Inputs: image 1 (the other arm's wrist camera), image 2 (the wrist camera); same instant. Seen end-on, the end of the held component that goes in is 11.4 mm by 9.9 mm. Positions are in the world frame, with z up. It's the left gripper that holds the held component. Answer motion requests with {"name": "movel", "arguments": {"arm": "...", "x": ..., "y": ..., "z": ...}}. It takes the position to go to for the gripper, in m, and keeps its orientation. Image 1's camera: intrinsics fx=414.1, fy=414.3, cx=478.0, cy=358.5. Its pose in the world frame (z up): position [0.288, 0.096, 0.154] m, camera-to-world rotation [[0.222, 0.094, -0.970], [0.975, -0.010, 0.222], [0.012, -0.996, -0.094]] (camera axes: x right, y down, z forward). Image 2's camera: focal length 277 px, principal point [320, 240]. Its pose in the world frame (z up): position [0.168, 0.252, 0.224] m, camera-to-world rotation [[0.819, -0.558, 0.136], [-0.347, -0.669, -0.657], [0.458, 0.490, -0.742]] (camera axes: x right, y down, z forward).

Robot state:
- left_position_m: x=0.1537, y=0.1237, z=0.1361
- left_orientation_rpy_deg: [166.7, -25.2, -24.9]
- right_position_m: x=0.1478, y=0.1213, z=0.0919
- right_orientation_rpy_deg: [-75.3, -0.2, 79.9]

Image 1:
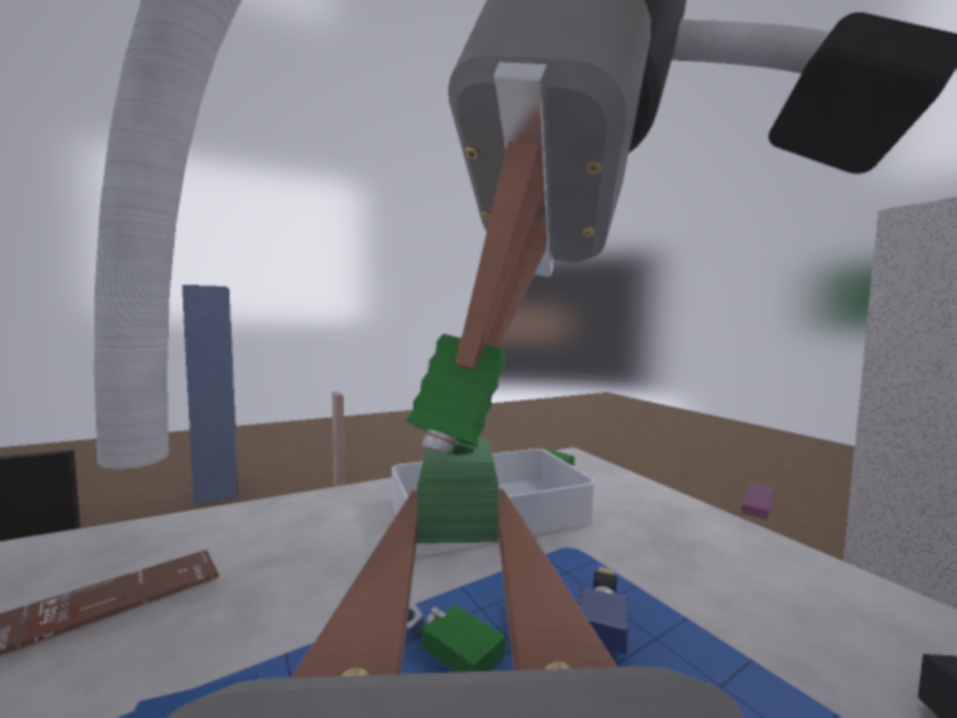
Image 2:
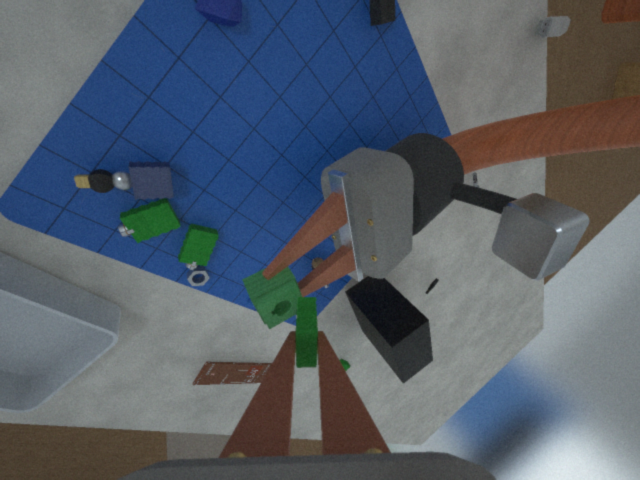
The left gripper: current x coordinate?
0.1537 m
